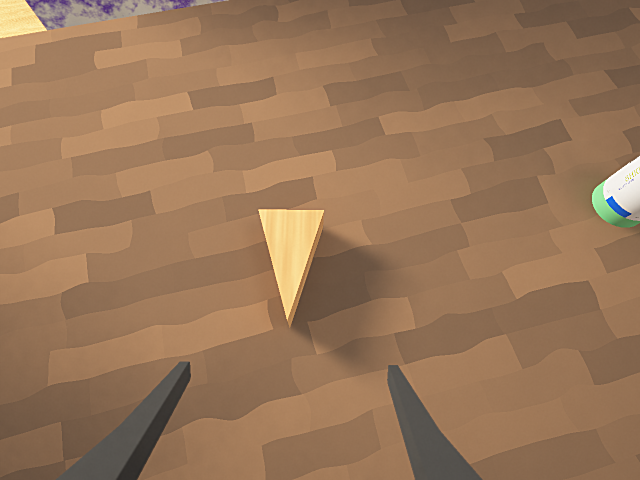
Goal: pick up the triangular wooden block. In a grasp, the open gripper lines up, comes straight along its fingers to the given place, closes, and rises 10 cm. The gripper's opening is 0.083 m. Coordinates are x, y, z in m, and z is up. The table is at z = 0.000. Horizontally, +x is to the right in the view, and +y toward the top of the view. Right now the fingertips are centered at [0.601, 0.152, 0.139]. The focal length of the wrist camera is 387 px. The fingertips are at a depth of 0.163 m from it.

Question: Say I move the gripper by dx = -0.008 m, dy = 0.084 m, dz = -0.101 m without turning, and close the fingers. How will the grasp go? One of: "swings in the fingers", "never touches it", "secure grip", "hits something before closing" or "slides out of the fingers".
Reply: never touches it

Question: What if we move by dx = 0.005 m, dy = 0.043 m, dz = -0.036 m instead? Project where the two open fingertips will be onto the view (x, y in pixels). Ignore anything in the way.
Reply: [229, 289] and [380, 292]

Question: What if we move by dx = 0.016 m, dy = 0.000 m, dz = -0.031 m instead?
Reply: [242, 372] and [409, 375]

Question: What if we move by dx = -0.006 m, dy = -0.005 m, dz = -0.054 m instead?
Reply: [207, 384] and [359, 386]

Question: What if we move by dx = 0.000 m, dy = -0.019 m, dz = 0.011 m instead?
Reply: [175, 421] and [396, 425]

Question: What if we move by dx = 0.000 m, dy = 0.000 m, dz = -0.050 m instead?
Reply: [217, 374] and [371, 377]

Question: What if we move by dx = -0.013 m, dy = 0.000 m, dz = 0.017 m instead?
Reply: [143, 366] and [362, 370]

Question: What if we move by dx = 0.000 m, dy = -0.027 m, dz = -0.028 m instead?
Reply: [201, 435] and [380, 437]

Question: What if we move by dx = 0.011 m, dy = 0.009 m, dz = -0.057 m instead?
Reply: [241, 358] and [387, 360]
